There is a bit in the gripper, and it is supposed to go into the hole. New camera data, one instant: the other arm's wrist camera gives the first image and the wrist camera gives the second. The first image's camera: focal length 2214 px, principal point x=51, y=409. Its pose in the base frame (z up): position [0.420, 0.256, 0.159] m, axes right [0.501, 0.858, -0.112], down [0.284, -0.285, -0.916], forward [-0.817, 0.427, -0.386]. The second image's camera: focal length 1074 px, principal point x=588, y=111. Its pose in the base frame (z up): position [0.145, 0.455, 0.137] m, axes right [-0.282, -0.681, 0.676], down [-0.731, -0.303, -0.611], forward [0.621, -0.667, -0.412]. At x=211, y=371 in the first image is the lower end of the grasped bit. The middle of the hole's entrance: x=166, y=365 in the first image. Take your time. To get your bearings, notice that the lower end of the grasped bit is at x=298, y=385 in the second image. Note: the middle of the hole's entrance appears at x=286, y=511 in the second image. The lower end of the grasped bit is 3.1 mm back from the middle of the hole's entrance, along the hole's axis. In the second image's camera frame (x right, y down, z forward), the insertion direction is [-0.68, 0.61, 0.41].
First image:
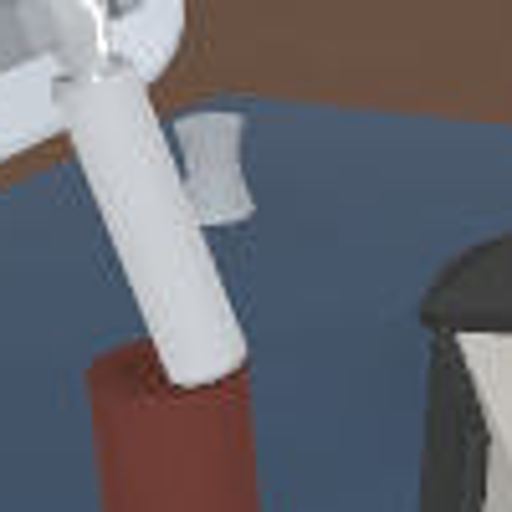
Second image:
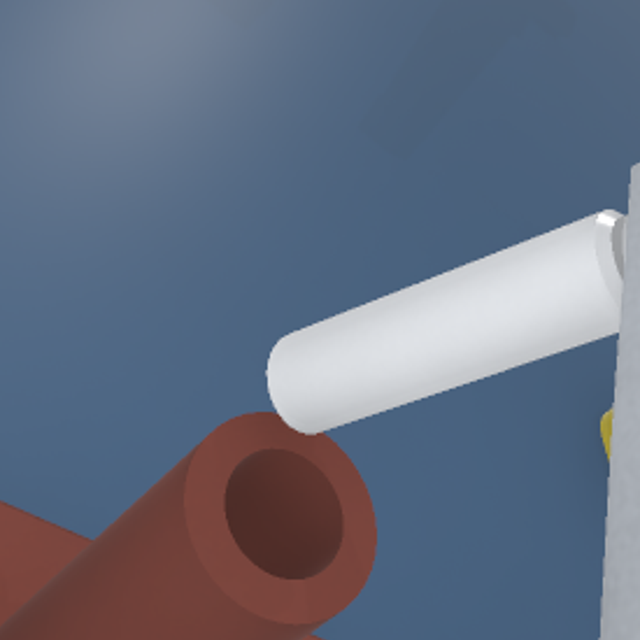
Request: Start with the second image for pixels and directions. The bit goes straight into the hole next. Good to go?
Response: Not yet. Swing the bit's tail end 17 degrees up in the image, pivoting on its leading end. Move the bit 8.8 mm down in the image and 8.4 mm towards the camera. Then slide it straight in.
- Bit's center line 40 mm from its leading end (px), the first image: x=92, y=75
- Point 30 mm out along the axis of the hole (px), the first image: x=145, y=145
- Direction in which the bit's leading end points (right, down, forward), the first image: [0.38, 0.89, 0.27]
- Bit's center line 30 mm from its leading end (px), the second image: x=535, y=299
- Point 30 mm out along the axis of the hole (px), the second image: x=483, y=350
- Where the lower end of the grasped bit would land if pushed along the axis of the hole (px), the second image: x=281, y=400
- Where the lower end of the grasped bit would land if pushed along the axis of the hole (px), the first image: x=213, y=393

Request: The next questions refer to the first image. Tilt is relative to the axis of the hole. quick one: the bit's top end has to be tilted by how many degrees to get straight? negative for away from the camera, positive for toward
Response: +5°

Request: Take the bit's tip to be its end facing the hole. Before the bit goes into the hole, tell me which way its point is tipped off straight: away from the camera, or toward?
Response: Toward

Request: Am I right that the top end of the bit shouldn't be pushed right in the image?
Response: No

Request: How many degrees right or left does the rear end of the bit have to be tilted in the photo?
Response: 16° right.
